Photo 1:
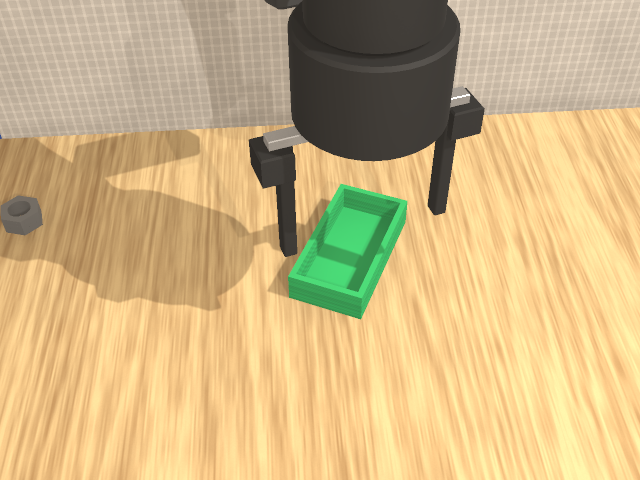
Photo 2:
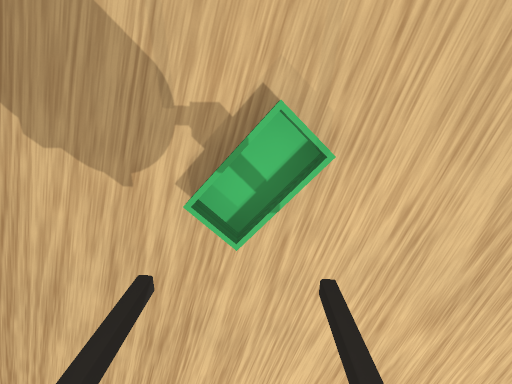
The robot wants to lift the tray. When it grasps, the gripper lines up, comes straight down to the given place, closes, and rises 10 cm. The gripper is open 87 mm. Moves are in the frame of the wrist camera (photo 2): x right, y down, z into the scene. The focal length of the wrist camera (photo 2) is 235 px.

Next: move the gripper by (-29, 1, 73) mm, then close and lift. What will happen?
The fingers miss it, and close on air.

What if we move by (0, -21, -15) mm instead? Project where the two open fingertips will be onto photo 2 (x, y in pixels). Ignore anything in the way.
(139, 250) and (328, 254)

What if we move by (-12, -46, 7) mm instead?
(136, 195) and (293, 198)

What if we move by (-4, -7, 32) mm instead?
(168, 253) and (299, 256)

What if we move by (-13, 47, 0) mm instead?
(128, 373) and (294, 377)
